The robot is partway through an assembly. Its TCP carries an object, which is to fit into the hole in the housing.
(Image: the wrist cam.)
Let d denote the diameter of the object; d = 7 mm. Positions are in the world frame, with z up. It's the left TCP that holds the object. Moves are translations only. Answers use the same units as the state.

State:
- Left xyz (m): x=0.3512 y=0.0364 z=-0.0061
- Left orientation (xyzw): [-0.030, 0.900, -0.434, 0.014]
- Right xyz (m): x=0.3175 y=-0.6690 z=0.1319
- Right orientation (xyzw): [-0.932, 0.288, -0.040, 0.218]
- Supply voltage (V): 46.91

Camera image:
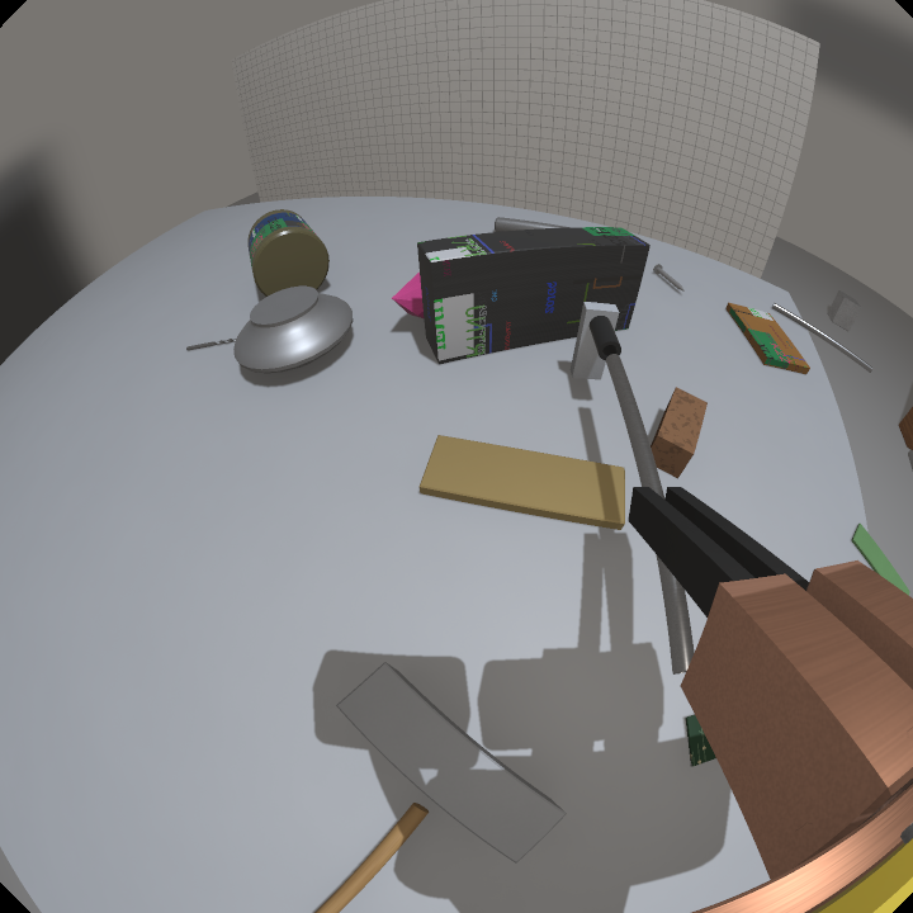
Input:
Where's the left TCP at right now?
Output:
x=0.3512 y=0.0364 z=-0.0061
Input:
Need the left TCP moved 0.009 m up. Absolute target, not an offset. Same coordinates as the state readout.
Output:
x=0.3512 y=0.0364 z=0.0029
